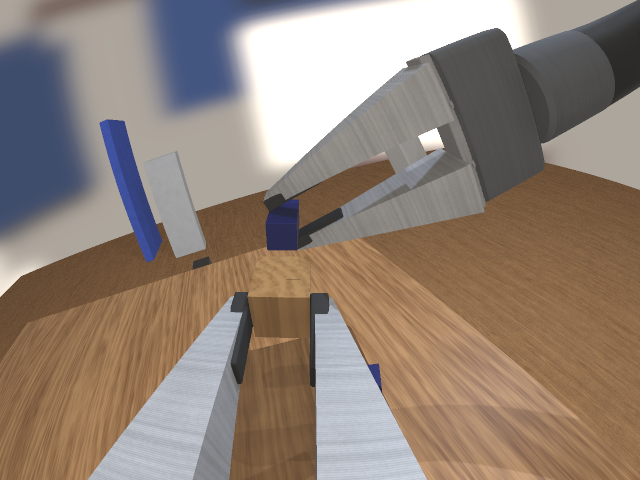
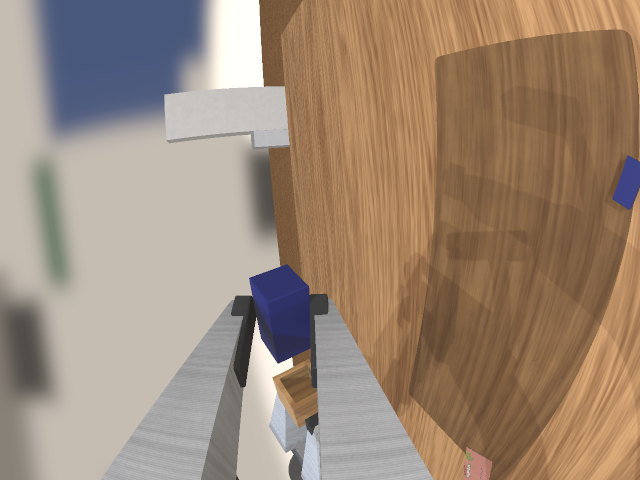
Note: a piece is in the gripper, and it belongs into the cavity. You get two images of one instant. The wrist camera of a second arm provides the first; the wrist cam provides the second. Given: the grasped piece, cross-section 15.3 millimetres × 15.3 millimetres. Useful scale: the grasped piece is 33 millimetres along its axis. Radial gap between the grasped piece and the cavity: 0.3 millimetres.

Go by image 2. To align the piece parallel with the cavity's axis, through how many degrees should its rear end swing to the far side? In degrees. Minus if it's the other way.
-1
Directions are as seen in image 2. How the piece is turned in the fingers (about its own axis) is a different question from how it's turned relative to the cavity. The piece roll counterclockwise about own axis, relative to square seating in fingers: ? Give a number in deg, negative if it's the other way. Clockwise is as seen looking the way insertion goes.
31
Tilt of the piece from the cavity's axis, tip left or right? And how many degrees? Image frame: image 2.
Left, 3°
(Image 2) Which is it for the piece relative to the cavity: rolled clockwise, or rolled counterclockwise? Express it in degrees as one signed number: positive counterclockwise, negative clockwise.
0
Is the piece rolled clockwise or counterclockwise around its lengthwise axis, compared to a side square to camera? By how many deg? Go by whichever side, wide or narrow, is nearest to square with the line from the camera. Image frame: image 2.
Counterclockwise, 23°
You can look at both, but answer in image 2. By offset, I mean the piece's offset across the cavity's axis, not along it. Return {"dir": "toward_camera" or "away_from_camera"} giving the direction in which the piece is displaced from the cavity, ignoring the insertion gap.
{"dir": "away_from_camera"}
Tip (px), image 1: (281,237)
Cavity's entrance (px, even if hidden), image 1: (285,277)
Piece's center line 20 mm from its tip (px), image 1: (284,220)
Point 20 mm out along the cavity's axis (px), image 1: (288,251)
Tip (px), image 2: (285,343)
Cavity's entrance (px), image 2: (301,383)
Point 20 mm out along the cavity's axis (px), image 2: (297,360)
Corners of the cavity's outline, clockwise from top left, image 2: (279,378), (307,364), (325,387), (295,403)
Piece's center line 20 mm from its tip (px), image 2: (281,309)
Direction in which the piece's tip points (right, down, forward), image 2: [0.02, 0.86, 0.51]
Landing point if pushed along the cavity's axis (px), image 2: (293,379)
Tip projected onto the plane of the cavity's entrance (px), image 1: (275,273)
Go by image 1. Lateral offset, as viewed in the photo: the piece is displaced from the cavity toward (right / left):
Left
